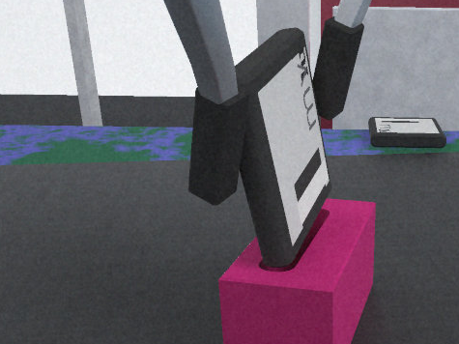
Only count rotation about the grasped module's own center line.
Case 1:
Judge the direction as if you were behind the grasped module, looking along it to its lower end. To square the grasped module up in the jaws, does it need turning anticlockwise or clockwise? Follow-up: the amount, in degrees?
15 degrees clockwise
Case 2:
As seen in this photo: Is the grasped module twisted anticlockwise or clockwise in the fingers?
anticlockwise
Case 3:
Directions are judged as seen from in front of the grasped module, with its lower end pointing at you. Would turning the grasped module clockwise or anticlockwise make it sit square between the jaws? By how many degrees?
15 degrees anticlockwise
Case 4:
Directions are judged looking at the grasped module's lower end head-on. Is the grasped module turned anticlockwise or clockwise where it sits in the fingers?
clockwise
